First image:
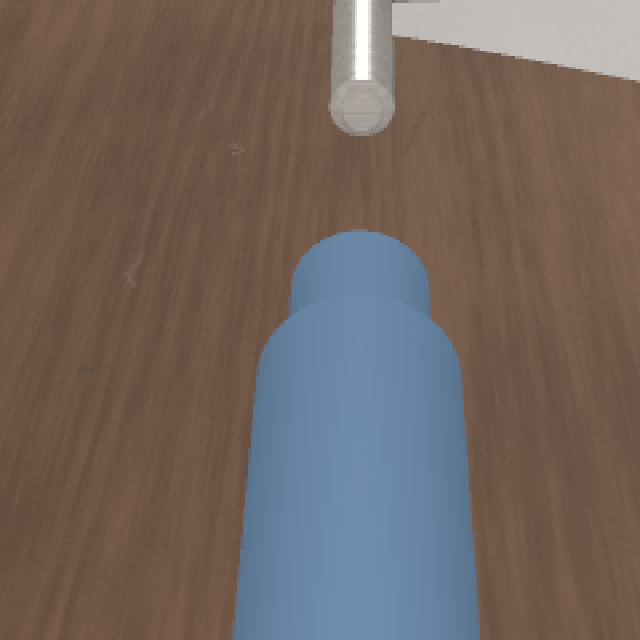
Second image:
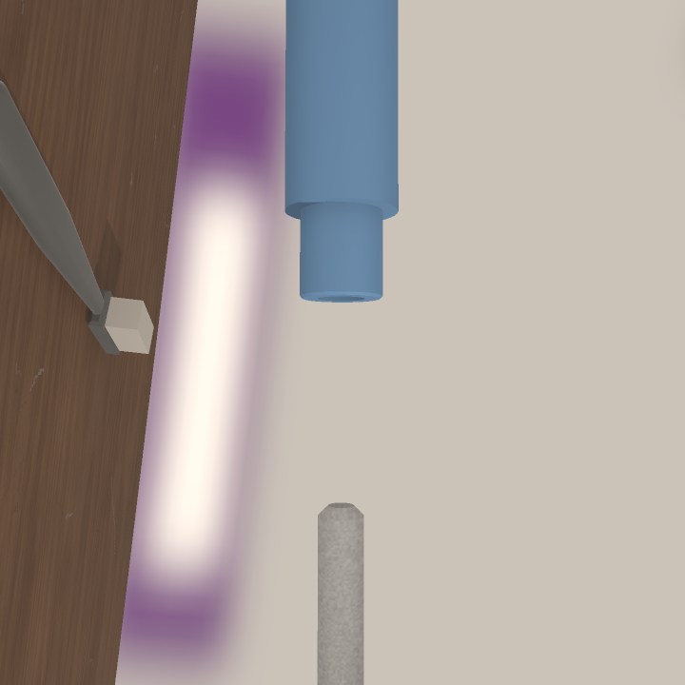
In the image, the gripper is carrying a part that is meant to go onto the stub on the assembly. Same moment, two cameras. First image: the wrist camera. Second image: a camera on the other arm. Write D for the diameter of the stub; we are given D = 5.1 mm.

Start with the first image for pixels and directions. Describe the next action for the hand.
It's lined up and straight, so push it straight on.
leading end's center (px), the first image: [360, 288]
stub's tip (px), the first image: [361, 114]
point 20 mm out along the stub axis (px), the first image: [360, 262]
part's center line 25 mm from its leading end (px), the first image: [357, 562]
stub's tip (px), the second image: [340, 505]
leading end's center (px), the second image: [341, 298]
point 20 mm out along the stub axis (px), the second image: [341, 325]
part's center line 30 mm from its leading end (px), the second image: [342, 35]
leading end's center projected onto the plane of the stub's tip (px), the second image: [340, 505]
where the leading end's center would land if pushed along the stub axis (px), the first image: [361, 114]
